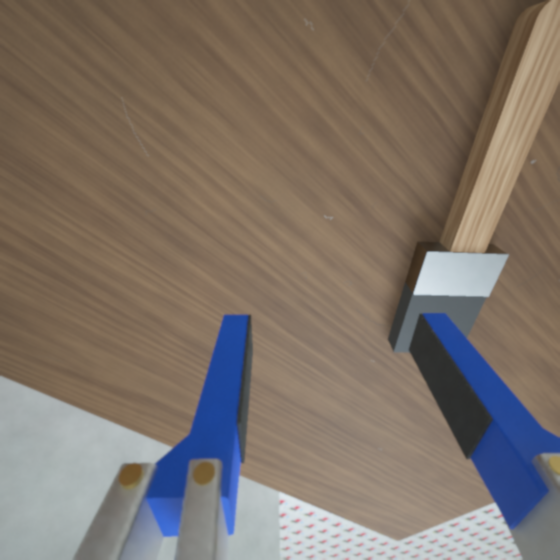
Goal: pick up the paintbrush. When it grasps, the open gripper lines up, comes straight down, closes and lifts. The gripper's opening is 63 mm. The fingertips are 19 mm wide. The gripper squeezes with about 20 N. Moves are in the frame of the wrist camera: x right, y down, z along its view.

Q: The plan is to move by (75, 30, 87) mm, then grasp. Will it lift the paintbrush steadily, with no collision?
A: No
